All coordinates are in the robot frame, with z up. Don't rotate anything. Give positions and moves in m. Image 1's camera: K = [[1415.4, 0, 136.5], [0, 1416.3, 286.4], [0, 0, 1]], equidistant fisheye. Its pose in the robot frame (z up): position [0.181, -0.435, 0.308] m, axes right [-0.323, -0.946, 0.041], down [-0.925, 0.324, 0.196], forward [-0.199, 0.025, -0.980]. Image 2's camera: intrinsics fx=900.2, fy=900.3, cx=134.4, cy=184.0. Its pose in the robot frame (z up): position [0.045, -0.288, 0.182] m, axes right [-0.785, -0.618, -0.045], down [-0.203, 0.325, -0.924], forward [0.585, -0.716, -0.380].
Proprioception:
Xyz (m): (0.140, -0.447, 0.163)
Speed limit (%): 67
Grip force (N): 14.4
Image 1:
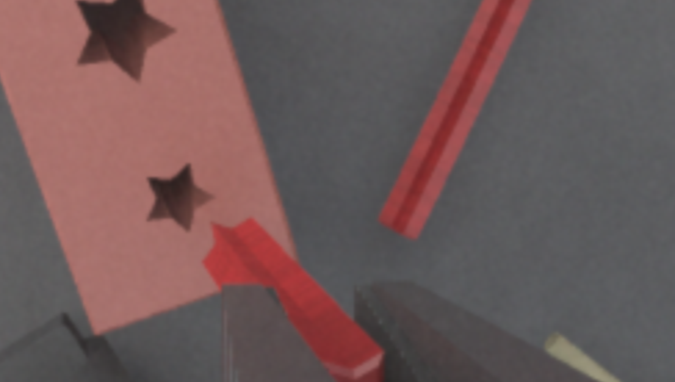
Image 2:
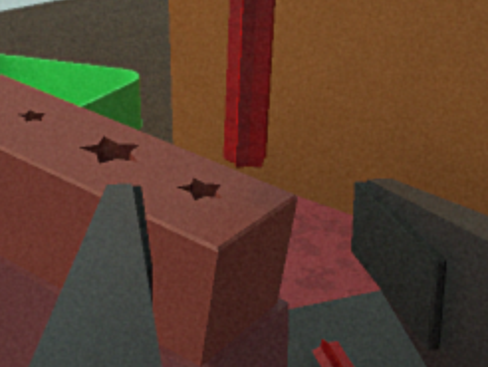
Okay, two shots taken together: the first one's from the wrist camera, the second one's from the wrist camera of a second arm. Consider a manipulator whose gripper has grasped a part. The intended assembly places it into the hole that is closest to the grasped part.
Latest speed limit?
67%

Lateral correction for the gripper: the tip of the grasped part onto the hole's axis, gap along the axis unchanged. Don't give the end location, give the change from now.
(0.007, 0.005, 0.001)
